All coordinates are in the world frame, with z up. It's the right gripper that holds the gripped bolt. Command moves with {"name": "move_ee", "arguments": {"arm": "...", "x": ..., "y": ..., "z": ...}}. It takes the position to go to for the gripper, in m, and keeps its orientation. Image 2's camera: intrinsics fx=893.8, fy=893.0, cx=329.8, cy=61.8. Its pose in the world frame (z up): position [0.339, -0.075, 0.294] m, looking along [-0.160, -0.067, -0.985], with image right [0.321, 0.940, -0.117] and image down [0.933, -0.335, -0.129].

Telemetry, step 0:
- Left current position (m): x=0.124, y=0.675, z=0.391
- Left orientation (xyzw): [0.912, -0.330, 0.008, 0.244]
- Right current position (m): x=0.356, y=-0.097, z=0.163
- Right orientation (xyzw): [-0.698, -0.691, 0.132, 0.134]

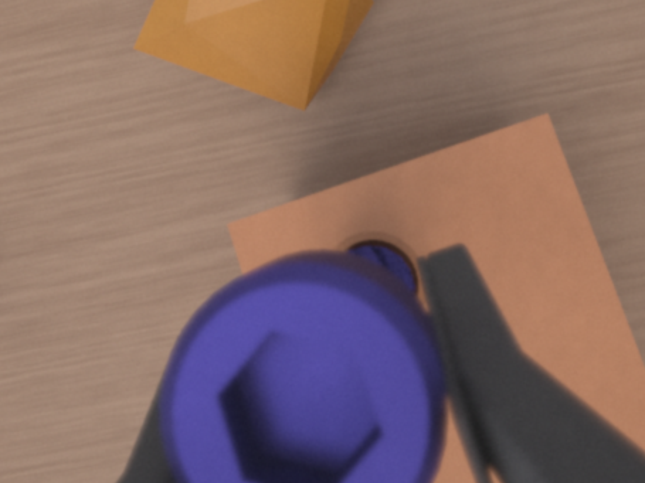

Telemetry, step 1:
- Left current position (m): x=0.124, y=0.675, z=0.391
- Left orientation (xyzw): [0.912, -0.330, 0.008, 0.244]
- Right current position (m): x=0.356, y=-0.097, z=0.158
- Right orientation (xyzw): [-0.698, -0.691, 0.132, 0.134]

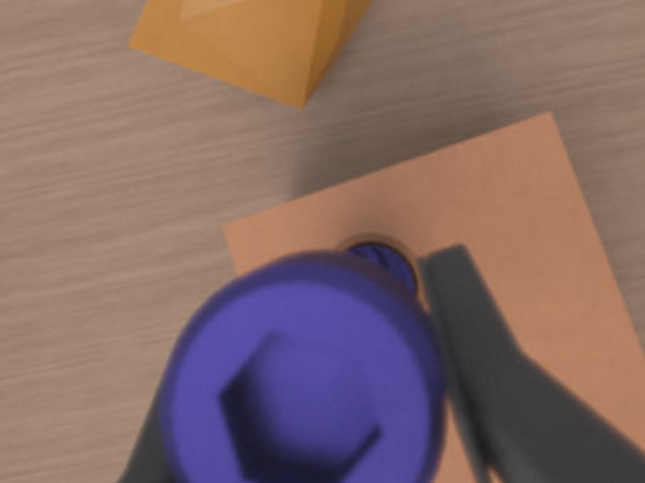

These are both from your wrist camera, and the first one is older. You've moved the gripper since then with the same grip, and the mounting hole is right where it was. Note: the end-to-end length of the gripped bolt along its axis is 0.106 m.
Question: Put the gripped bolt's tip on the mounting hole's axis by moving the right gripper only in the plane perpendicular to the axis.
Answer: {"name": "move_ee", "arguments": {"arm": "right", "x": 0.356, "y": -0.097, "z": 0.158}}
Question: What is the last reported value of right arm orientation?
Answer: [-0.698, -0.691, 0.132, 0.134]
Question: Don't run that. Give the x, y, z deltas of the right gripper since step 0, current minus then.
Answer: x=0.000, y=0.000, z=-0.005
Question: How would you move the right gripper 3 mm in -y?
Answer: {"name": "move_ee", "arguments": {"arm": "right", "x": 0.356, "y": -0.100, "z": 0.158}}
